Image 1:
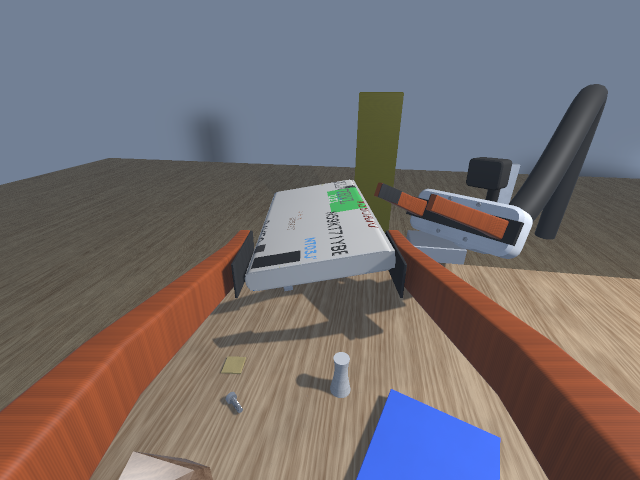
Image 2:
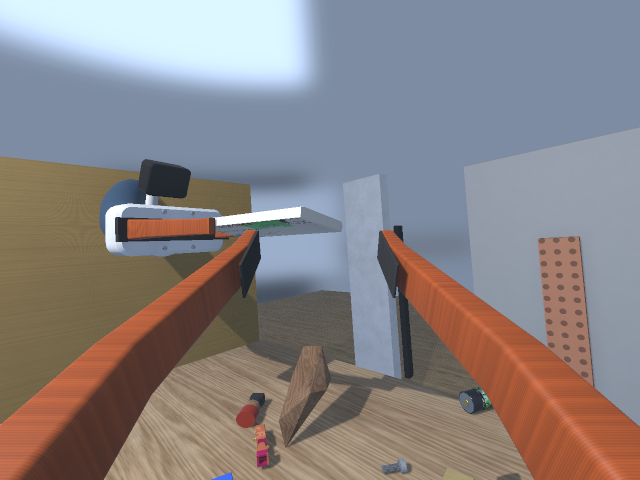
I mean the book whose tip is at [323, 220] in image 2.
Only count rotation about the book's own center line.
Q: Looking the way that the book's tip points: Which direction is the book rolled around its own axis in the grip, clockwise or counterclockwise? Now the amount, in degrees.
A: Counterclockwise, 9°
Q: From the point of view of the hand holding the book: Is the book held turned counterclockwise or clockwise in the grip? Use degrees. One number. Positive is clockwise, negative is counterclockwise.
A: -9
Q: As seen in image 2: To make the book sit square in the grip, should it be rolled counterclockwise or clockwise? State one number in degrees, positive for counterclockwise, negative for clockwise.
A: 9
